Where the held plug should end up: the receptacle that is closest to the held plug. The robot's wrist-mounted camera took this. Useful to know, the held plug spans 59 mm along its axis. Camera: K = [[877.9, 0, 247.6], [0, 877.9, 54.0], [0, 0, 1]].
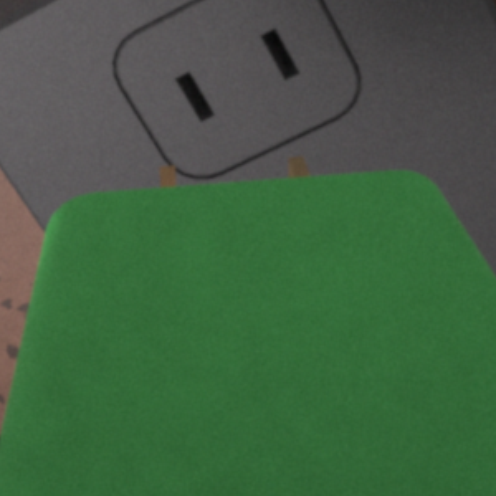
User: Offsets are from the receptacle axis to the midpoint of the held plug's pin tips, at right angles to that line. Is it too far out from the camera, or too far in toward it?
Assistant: Too far out from the camera, 1.0 mm.
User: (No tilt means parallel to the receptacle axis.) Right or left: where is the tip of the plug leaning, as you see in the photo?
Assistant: left
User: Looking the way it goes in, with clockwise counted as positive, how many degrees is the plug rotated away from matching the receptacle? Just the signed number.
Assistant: +26
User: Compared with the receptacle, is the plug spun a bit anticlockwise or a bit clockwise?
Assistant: clockwise
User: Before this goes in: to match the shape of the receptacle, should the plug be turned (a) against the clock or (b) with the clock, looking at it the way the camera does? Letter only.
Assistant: a
